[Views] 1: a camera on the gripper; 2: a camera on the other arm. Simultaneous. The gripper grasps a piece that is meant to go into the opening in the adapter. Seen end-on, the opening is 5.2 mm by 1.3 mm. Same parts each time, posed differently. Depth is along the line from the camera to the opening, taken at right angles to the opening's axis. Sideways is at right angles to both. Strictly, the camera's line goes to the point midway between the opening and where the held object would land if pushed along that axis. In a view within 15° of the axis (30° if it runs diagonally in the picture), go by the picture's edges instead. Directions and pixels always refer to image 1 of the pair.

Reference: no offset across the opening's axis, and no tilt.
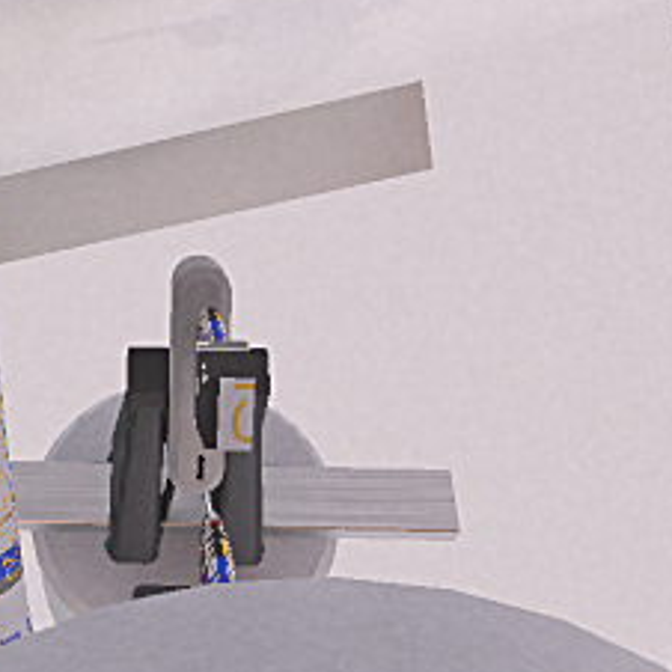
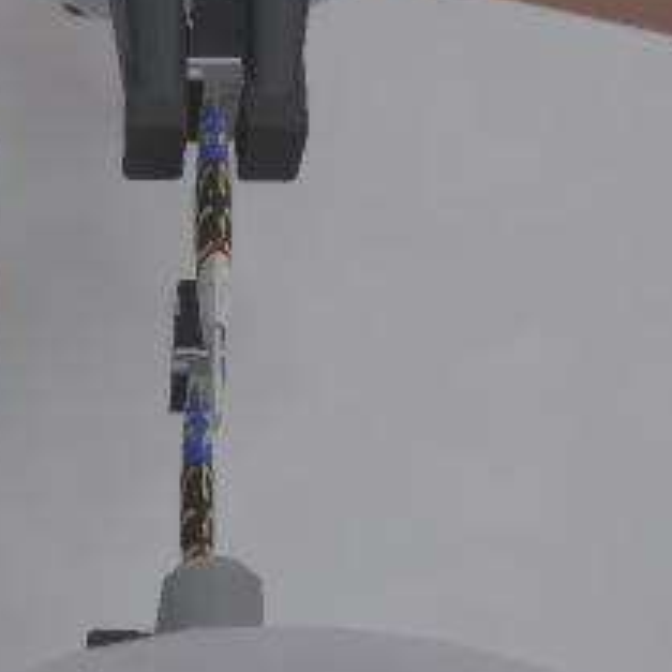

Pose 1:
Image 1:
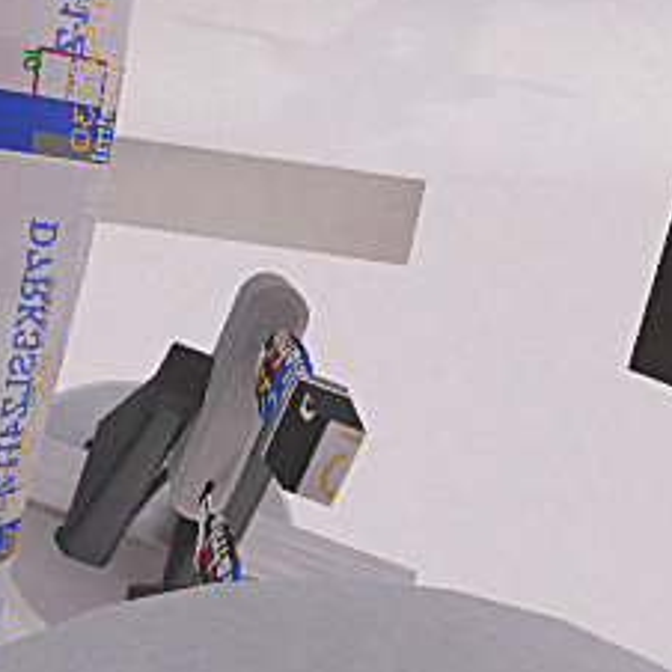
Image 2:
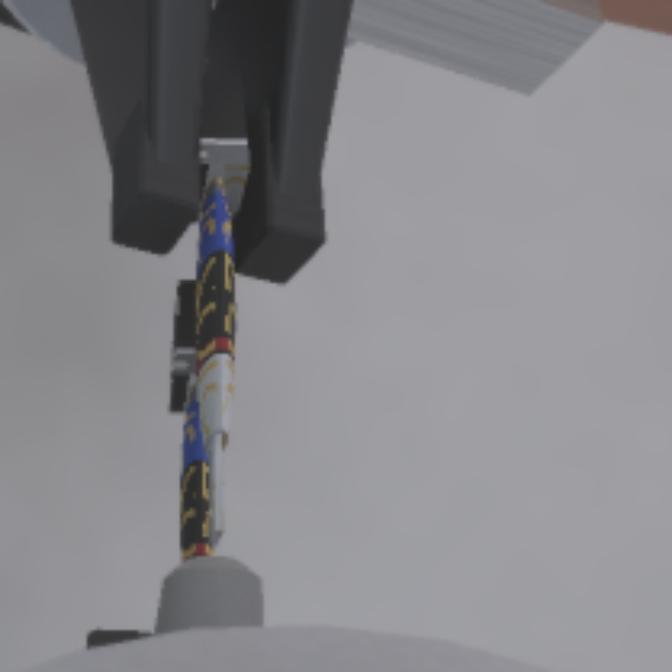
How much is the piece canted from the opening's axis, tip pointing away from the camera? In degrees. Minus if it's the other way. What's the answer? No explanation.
0

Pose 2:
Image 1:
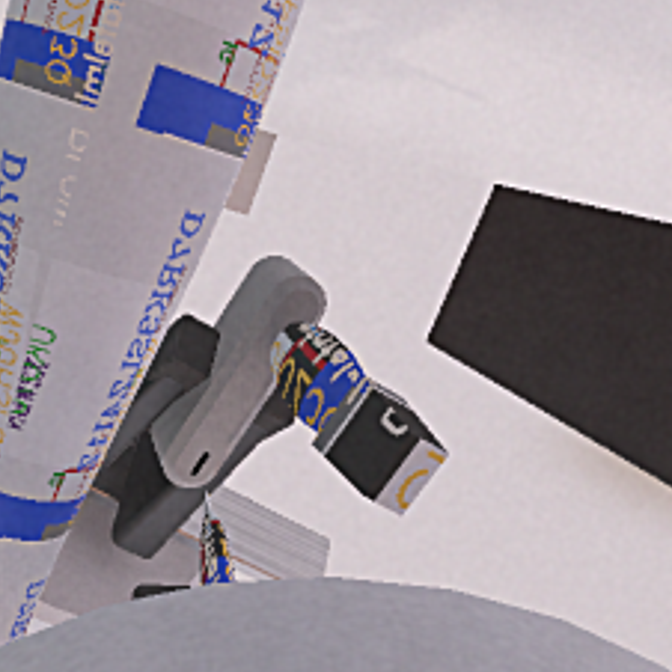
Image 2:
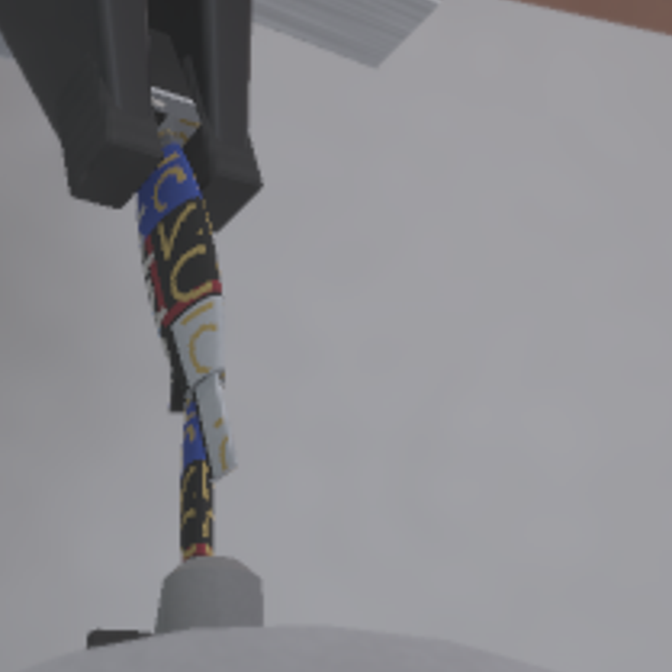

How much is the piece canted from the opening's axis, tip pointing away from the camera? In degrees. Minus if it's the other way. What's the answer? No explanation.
9

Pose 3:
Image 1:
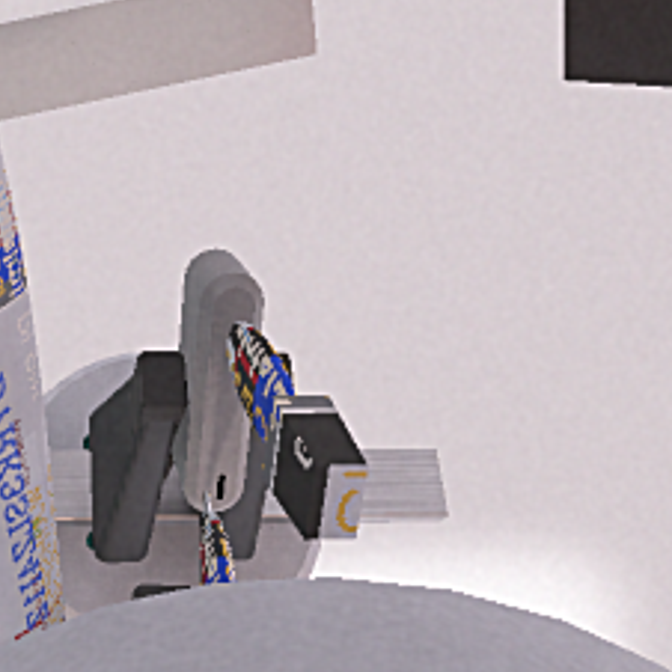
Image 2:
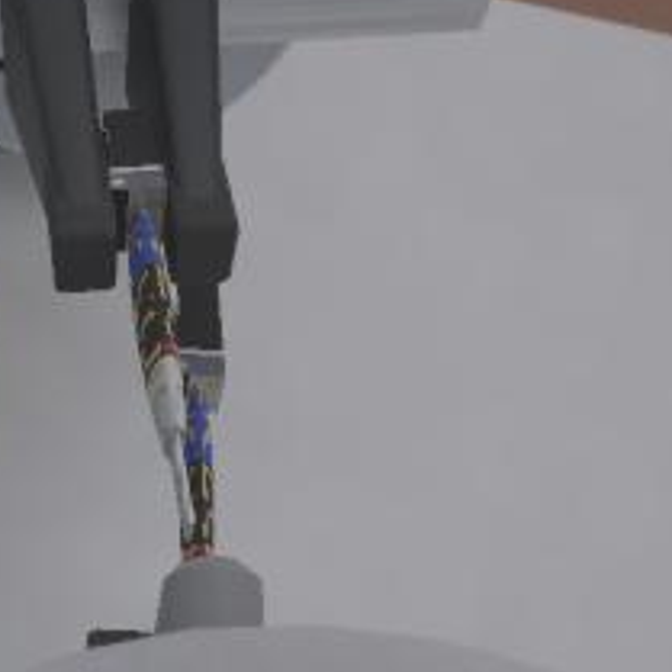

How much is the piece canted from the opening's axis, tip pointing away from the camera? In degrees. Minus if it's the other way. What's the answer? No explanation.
10
